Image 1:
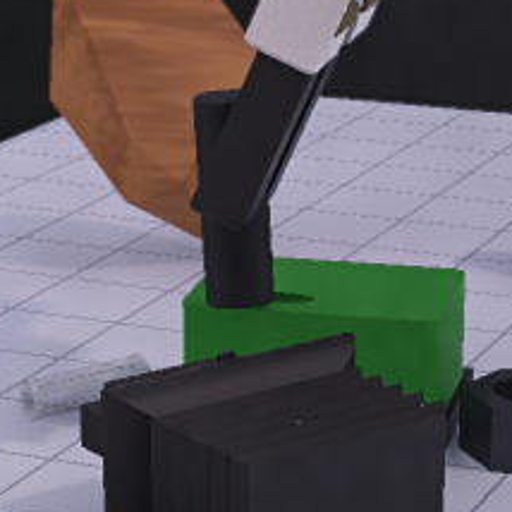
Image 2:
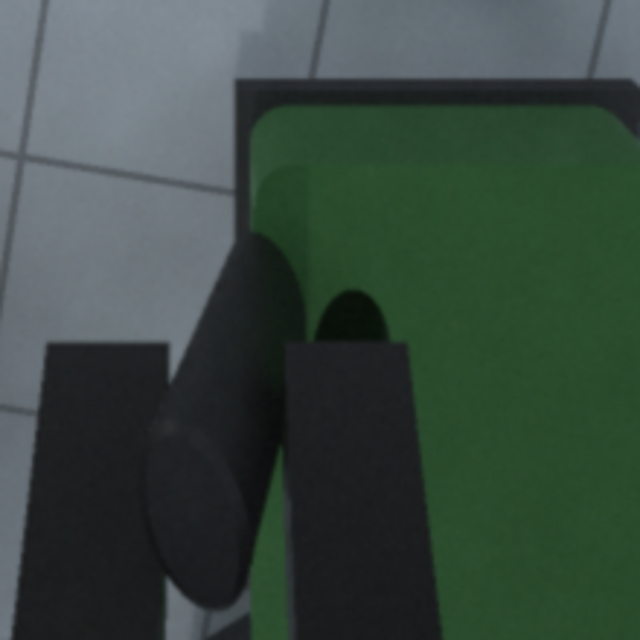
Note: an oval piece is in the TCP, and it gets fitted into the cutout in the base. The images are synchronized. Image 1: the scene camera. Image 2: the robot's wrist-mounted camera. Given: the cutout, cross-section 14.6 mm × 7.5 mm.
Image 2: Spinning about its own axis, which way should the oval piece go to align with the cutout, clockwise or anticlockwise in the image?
It should go clockwise.

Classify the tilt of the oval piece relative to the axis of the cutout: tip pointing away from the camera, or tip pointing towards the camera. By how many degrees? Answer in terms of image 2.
Away, 2°

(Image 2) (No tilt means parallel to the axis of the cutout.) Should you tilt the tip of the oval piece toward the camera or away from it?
toward

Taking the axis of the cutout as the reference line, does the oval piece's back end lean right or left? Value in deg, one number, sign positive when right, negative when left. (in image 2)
-7

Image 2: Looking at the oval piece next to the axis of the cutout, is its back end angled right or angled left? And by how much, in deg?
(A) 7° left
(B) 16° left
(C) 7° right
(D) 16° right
A

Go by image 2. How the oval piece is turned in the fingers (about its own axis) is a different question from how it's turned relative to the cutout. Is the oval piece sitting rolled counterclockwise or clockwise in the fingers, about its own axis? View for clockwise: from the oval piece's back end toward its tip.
Counterclockwise

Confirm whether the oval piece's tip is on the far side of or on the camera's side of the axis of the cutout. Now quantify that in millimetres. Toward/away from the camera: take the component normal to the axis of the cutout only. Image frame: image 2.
Camera's side, 7 mm

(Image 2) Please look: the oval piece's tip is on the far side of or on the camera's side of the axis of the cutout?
Camera's side
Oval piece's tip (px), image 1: [240, 303]
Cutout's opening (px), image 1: [279, 297]
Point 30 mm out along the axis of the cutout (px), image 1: [279, 154]
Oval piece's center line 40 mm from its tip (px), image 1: [229, 116]
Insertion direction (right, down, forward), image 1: [0.00, 0.94, 0.35]
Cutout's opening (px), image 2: [351, 362]
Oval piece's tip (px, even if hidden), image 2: [267, 301]
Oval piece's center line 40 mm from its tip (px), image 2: [203, 490]
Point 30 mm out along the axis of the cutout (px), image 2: [380, 514]
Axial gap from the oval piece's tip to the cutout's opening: 1 mm
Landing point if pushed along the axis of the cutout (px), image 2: [267, 298]
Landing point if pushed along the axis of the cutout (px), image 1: [240, 306]
